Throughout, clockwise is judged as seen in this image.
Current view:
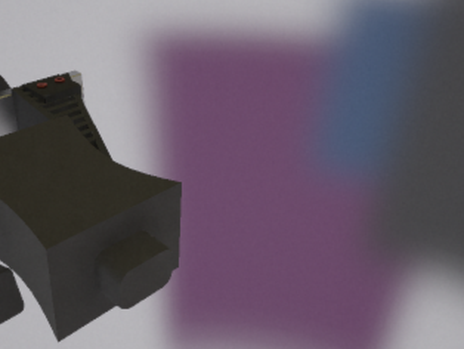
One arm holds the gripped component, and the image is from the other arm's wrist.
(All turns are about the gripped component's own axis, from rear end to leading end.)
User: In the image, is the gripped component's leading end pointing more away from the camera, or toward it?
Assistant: toward

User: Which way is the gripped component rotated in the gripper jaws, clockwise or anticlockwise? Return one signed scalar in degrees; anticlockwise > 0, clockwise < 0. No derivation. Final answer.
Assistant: -1
